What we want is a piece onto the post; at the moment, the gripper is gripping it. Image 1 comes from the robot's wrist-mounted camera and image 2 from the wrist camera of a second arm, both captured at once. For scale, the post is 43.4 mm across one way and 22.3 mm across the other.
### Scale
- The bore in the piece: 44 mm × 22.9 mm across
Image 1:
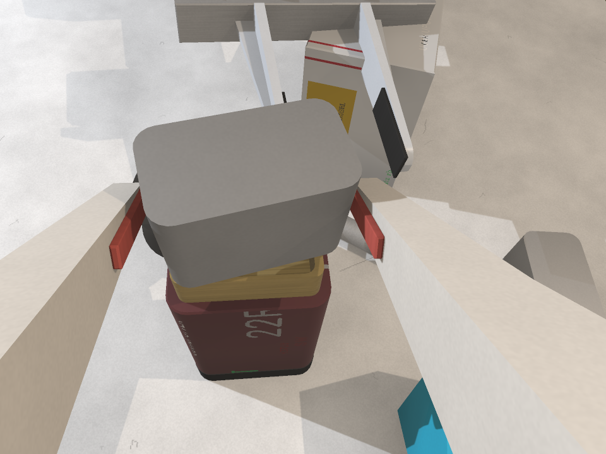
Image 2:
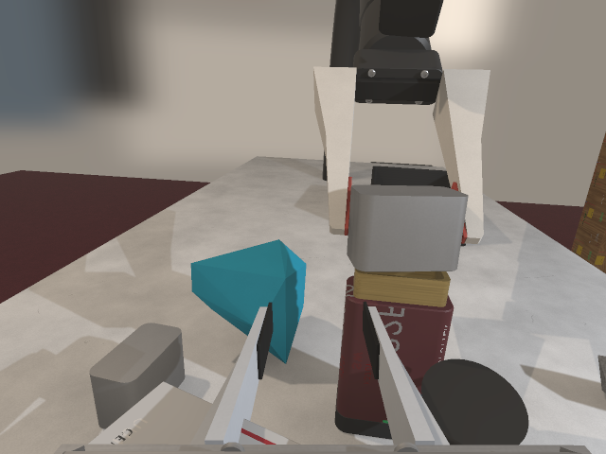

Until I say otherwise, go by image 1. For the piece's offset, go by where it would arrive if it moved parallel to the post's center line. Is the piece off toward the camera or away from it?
away
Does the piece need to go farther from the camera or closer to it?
Closer to the camera, by 3 mm.
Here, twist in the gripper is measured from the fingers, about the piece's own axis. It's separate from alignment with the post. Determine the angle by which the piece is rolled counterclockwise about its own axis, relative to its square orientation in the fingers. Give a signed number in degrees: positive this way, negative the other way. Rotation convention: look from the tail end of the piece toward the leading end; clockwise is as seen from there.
13
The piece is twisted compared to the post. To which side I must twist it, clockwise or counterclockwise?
Clockwise
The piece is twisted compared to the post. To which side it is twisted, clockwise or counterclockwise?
Counterclockwise
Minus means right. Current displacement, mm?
-1 mm
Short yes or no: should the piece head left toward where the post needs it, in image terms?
Yes
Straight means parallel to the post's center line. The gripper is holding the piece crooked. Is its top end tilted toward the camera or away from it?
toward
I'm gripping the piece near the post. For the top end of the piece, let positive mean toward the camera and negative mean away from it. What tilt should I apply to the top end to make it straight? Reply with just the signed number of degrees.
-3
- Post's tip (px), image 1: [247, 245]
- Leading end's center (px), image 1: [250, 229]
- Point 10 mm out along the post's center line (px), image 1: [246, 227]
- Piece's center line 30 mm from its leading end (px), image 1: [248, 166]
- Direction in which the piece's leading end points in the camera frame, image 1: [-0.08, 0.48, 0.87]
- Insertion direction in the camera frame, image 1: [-0.06, 0.53, 0.85]
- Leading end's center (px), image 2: [399, 260]
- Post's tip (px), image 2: [400, 267]
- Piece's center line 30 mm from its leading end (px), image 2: [406, 199]
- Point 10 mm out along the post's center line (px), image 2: [403, 248]
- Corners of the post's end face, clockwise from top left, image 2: [355, 254], [441, 262], [452, 282], [355, 272]
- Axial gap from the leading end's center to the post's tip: 5 mm
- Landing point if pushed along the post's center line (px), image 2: [398, 269]
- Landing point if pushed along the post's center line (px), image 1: [251, 237]
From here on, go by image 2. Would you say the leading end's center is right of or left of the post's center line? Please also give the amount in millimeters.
Left, 1 mm
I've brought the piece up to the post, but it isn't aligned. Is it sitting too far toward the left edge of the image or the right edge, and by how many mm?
The left edge, 1 mm
